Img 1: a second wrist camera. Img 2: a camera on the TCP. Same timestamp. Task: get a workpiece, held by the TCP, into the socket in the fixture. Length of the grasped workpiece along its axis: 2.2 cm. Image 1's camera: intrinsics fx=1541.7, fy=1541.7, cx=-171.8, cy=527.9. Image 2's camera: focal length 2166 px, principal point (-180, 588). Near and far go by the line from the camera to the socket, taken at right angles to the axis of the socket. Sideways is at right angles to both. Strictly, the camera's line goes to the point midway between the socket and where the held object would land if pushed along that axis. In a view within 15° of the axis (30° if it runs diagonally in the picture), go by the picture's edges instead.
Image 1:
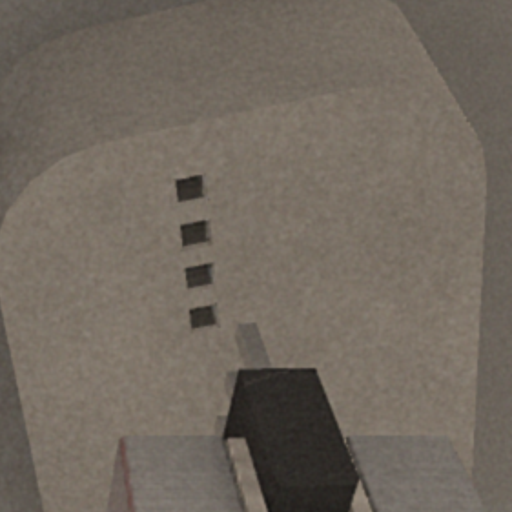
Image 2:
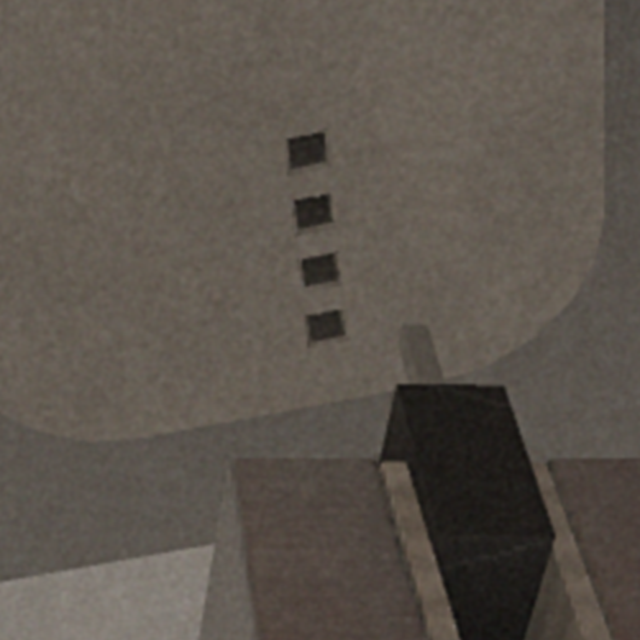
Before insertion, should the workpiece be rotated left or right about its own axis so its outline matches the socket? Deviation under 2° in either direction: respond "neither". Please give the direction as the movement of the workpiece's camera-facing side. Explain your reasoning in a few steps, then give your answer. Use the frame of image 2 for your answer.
Across its leading end, its midline runs from (378, 432) to (402, 433)
Matched to the socket, that would run from (377, 435) to (402, 430)
So it's rolled about 14° right
Answer: left
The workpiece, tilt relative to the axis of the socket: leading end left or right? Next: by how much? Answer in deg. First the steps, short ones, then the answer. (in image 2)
Leading end at (390, 433)
10 mm back along its center line: (418, 538)
If it were straight, that would be at (422, 540)
The difference has a component of 2.7 px left
At about 17.38 px/mm, that's 2.7 / 17.38 = 0.2 mm
Its rear end leans asin(0.2 / 10) = 1° that way, so its leading end points right
Answer: right, 1°
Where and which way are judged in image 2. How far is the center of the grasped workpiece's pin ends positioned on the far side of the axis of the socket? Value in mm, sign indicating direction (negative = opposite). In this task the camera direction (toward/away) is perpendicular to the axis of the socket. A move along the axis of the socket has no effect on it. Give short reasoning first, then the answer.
Image 2: leading end at (390, 433), socket at (318, 243)
Image 1: leading end at (228, 400), socket at (197, 256)
Let g be the gap along the axis, d the offset away from image 2's camera, and s the offset to the right in image 2
s ≈ 1.0 mm
In image 2 it looks 12.7 mm out along the axis: 0.6 g + 0.8 d = 12.7
In image 1 it looks 12.8 mm out along the axis: 0.59 g - 0.81 d - 0.01 s = 12.8
Solving: g = 21.4 mm, d = -0.2 mm
Answer: -0.2
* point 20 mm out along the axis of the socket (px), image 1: (236, 384)
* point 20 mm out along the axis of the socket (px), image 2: (370, 423)
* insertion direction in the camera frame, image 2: [0.00, -0.69, 0.72]
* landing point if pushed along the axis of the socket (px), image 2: (331, 237)
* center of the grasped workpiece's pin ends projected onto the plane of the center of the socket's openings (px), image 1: (187, 261)
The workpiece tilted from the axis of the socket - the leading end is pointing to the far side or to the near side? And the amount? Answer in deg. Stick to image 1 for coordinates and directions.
near side, 1°
